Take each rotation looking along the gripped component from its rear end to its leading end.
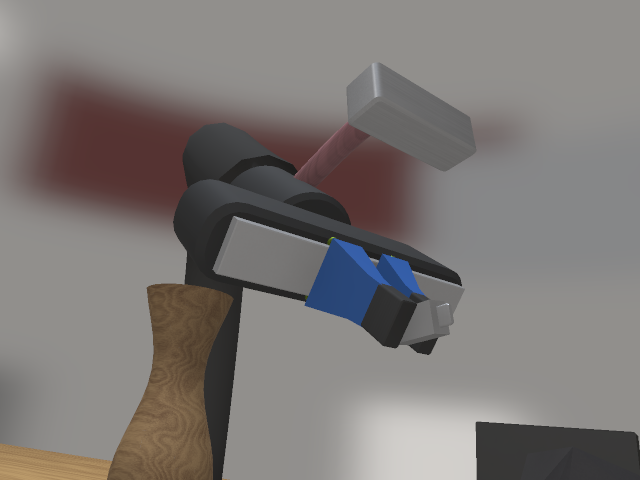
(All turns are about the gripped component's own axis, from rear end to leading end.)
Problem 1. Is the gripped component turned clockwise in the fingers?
yes

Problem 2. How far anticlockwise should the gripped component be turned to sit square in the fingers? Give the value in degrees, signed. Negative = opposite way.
7
